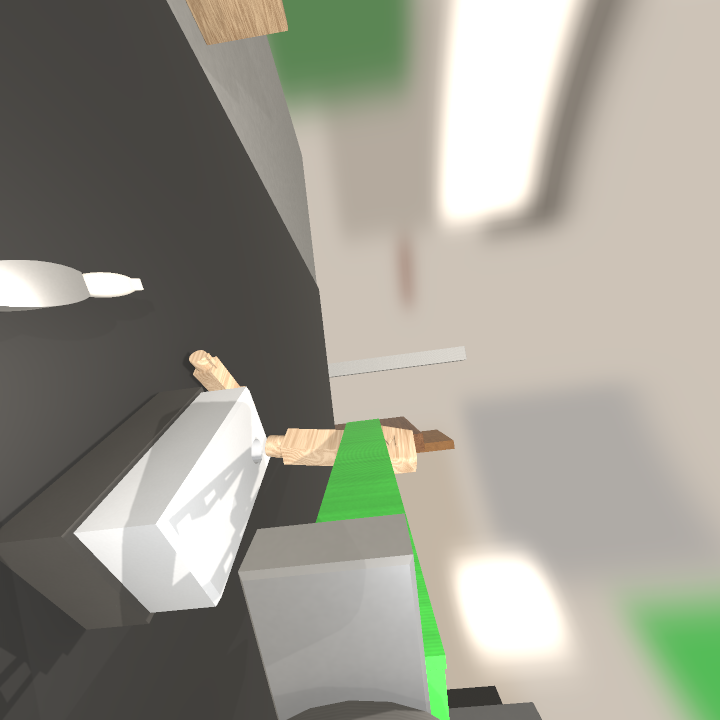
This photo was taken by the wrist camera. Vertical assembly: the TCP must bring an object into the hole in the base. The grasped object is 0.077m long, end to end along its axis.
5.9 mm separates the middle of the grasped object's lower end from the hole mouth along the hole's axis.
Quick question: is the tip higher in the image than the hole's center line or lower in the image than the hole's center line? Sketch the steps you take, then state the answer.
Tip at [269, 445], hole at [256, 450]
Gap along the axis ≈ 5.9 mm
Pushed straight in, it lands at [258, 446]
Its miss has a component of 4.0 px up in the image
Scale that way ≈ 1.96 px/mm
Offset = 4.0 / 1.96 = 2.0 mm
So: higher
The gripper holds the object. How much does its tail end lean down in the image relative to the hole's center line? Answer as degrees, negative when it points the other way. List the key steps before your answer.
Tip at [269, 445]
50 mm back along its center line: [361, 448]
If it were straight, that would be at [361, 434]
The difference has a component of 14.0 px down in the image
At about 1.98 px/mm, that's 14.0 / 1.98 = 7.1 mm
Its tail end leans asin(7.1 / 50) = 8° that way, so its tip points up in the image
So: 8
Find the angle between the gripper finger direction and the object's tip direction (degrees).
87°
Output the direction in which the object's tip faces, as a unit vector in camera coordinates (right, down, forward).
[-1.00, -0.01, 0.07]
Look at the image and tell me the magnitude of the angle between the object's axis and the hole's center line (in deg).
8°
